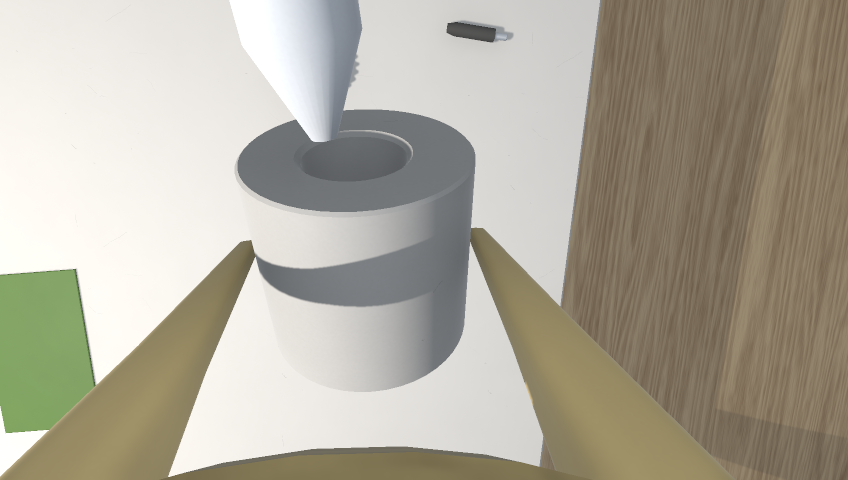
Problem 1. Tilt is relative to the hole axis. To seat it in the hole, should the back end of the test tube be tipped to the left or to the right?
right
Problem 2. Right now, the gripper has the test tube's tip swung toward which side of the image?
Right
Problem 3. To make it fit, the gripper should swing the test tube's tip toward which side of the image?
Left
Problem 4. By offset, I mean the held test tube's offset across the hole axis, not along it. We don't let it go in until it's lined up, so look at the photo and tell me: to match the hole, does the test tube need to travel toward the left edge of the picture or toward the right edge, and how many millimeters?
Toward the right edge, 6.8 mm
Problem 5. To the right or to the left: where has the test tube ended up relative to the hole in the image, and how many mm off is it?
To the left, 6.8 mm
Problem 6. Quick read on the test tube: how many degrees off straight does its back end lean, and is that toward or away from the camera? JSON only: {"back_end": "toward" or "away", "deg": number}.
{"back_end": "away", "deg": 3}
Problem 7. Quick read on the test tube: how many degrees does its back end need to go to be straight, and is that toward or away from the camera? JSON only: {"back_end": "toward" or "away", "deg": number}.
{"back_end": "toward", "deg": 3}
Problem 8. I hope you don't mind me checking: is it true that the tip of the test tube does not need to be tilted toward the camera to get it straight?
Yes
